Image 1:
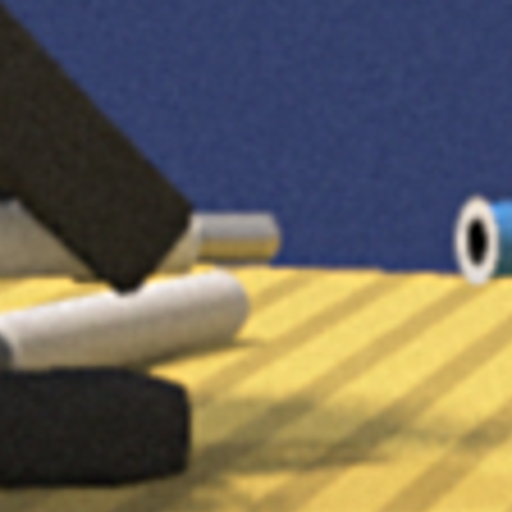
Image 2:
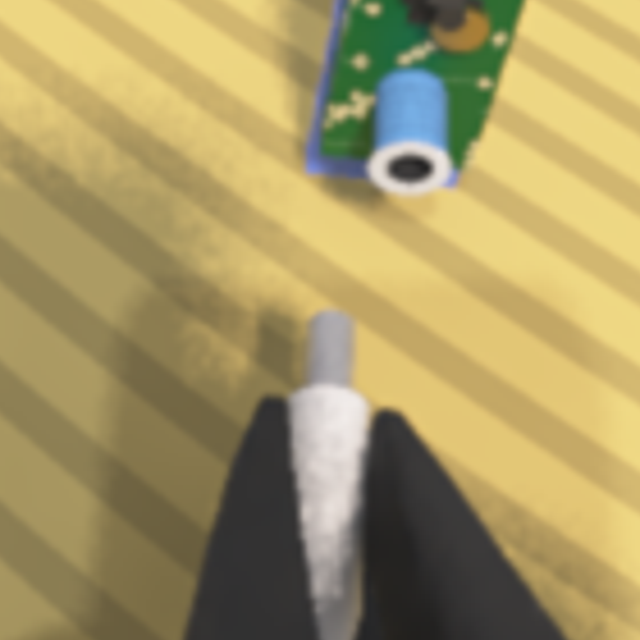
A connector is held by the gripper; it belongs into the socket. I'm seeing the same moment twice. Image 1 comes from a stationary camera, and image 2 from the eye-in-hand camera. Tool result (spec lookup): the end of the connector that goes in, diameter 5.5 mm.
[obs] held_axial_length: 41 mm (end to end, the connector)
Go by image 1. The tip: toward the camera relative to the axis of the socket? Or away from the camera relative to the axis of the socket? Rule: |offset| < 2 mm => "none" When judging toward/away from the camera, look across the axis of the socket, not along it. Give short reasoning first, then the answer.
Image 1: tip at (271, 237), socket at (477, 241)
Image 2: tip at (331, 318), socket at (410, 168)
Let g be the gap along the axis, d the offset away from image 1's camera, and s the offset downward in image 1
s ≈ -0.8 mm
In image 1 it looks 23.5 mm out along the axis: 0.89 g + 0.46 d = 23.5
In image 2 it looks -8.2 mm across the axis (right is positive): -1.0 d - 0.08 s = -8.2
Solving: g = 22.1 mm, d = 8.3 mm
=> away

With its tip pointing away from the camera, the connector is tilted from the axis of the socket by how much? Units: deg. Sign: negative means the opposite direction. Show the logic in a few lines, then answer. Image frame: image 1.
Tip at (271, 237)
30 mm back along its center line: (27, 241)
If it were straight, that would be at (27, 241)
The difference has a component of 0.0 px toward the camera
At about 3.49 px/mm, that's 0.0 / 3.49 = 0.0 mm
Its rear end leans asin(0.0 / 30) = 0° that way
=> 0
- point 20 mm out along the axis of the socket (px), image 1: (320, 244)
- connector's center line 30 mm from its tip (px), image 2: (316, 575)
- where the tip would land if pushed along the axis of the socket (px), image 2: (340, 160)
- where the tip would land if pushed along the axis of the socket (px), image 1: (444, 235)
